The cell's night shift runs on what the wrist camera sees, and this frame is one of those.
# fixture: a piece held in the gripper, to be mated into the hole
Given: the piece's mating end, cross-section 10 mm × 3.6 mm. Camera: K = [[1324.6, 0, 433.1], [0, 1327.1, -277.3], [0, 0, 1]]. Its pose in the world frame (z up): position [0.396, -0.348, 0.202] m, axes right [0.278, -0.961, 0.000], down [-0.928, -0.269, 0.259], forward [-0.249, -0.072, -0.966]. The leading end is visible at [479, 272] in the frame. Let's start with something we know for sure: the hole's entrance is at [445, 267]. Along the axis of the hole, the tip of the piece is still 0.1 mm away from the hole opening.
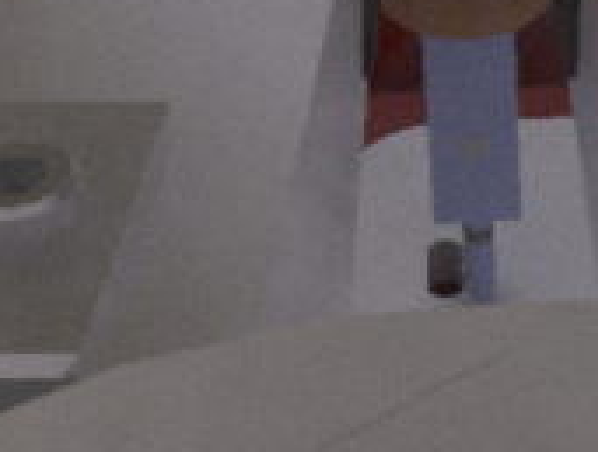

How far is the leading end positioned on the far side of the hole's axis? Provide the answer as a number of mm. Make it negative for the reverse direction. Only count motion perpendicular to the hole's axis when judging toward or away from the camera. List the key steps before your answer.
Leading end at [479, 272], hole at [445, 267]
Gap along the axis ≈ 0.1 mm
Pushed straight in, it lands at [480, 273]
Its miss has a component of 7.5 px to the near side
Scale that way ≈ 5.37 px/mm
Offset = 7.5 / 5.37 = 1.4 mm
Final answer: -1.4
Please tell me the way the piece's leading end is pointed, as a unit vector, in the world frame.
[-0.94, -0.33, 0.00]
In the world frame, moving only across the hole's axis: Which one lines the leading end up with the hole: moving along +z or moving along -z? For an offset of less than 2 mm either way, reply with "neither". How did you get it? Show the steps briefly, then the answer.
Move right ≈ -4.2 mm, along [0.33, -0.94, -0.01]
Move to the far side ≈ 1.4 mm, along [0.00, 0.01, -1.00]
z: -4.2 × -0.01 + 1.4 × -1.0 = -1.4 mm
Final answer: neither
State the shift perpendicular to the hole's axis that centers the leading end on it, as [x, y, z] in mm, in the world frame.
[-1.4, 4.0, -1.3]
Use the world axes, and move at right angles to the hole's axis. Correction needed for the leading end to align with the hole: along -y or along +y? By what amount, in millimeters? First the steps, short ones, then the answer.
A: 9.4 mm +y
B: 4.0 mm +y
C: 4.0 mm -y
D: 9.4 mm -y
Move right ≈ -4.2 mm, along [0.33, -0.94, -0.01]
Move to the far side ≈ 1.4 mm, along [0.00, 0.01, -1.00]
y: -4.2 × -0.94 + 1.4 × 0.01 = 4.0 mm
Final answer: B
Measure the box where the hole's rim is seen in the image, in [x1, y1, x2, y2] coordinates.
[426, 239, 464, 297]
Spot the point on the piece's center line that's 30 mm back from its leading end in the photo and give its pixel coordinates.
[468, 50]
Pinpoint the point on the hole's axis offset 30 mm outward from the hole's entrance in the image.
[432, 48]
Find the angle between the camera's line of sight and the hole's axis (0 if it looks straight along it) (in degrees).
53°
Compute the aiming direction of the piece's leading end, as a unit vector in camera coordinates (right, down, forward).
[0.05, 0.96, 0.26]
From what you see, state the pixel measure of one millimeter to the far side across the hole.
5.3
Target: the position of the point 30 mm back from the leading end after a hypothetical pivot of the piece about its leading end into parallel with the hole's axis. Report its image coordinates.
[468, 50]
